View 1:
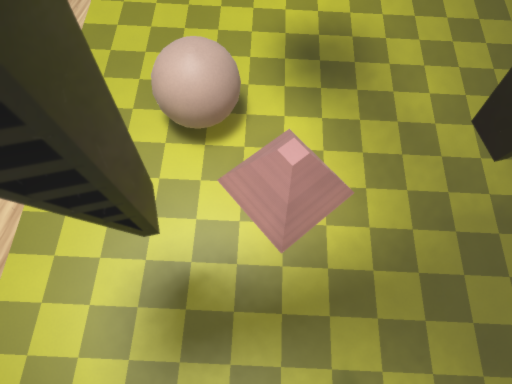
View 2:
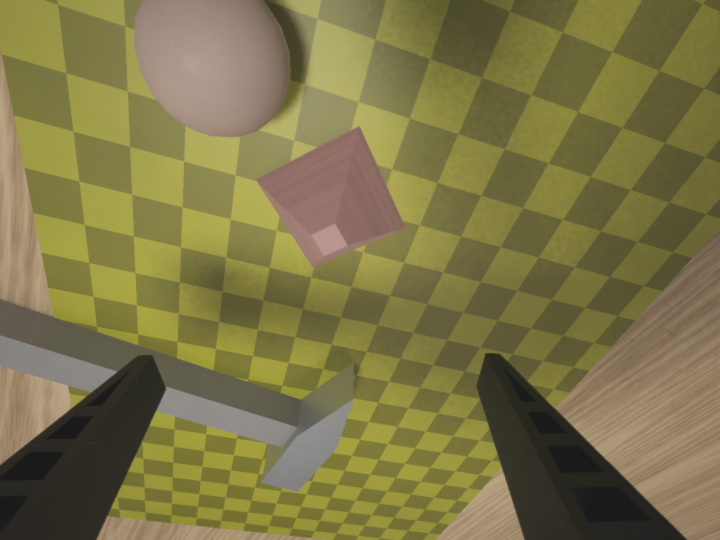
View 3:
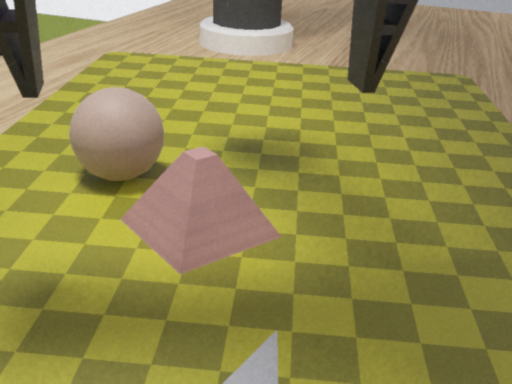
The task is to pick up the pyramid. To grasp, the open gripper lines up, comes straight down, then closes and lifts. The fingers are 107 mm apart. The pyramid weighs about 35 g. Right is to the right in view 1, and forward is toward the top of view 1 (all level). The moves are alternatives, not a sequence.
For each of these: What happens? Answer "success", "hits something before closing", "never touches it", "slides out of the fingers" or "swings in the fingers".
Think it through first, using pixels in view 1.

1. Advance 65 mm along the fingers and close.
Open fingertips: (188, 261) and (405, 212)
Their height above the table: 8 mm
Way in: clear.
The fingers overlap it by 8 mm from their tips.
They meet a corner or a slope.
That's too steep for friction to hold.
Answer: slides out of the fingers

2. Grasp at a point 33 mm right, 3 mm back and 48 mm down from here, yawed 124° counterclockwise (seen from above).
Open fingertips: (287, 157) and (496, 320)
Their height above the table: 25 mm
Way in: a finger hits the pyramid at (277, 150).
Answer: hits something before closing
